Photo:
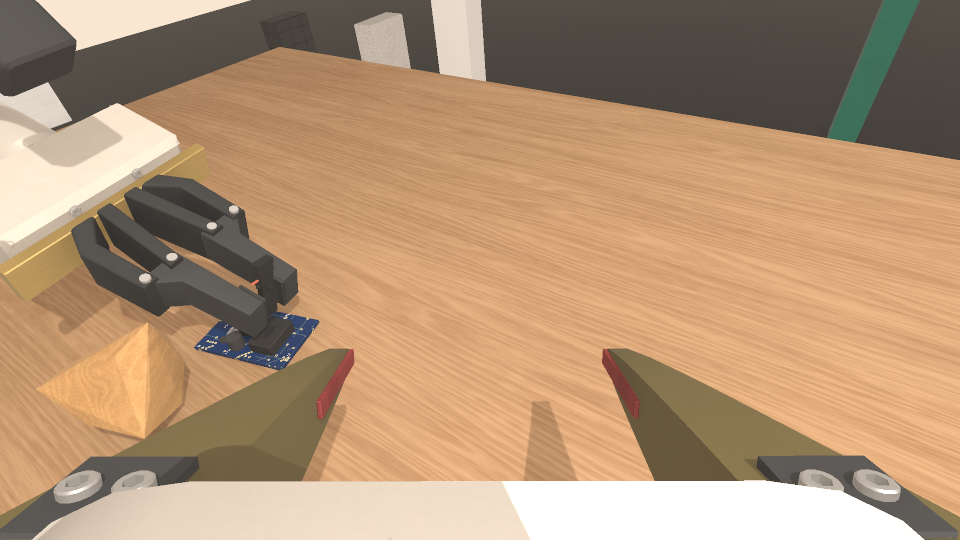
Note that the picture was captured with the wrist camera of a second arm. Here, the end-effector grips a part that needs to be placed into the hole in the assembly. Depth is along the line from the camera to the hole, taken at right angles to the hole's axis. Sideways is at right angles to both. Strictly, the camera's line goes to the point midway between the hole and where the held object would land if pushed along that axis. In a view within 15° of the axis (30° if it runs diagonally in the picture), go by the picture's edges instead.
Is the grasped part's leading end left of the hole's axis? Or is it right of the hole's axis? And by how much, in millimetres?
right, 4.1 mm
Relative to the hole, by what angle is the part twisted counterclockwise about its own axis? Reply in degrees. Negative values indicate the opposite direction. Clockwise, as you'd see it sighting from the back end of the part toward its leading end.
-6
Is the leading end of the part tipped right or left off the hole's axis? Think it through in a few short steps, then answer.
Leading end at [270, 313]
30 mm back along its center line: [262, 264]
If it were straight, that would be at [247, 268]
The difference has a component of 15.0 px right
At about 2.28 px/mm, that's 15.0 / 2.28 = 6.6 mm
Its back end leans asin(6.6 / 30) = 13° that way, so its leading end points left
Final answer: left
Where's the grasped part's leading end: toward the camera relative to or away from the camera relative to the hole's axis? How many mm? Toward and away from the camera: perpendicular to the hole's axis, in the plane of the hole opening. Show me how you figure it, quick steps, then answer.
Leading end at [270, 313], hole at [269, 331]
Gap along the axis ≈ 7.8 mm
Pushed straight in, it lands at [275, 323]
Its miss has a component of 4.5 px away from the camera
Scale that way ≈ 1.26 px/mm
Offset = 4.5 / 1.26 = 3.6 mm
Final answer: away, 3.6 mm
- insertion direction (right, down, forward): [0.07, 0.76, 0.65]
